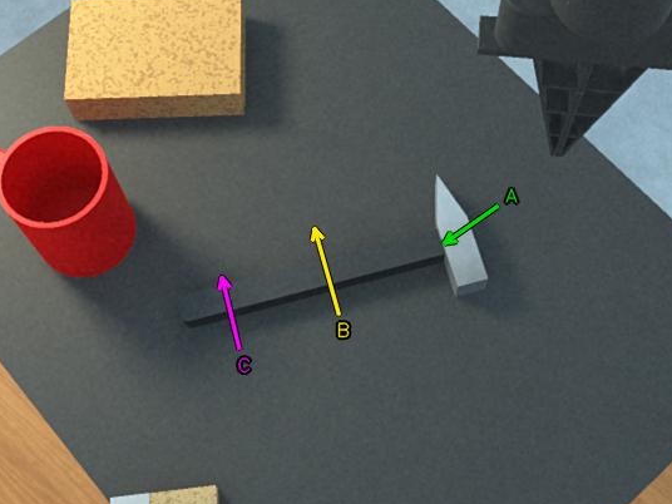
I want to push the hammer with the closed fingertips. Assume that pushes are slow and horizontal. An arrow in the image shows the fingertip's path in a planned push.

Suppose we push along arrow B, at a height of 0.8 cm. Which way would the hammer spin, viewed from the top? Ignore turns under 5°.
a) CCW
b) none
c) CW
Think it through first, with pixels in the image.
The push goes from (338, 313) to (314, 229).
In the image, it goes mostly up.
The center of mass is at (438, 248).
The push's line passes left of the center of mass.
Pushing up, left of the center of mass, turns it clockwise.
Answer: c
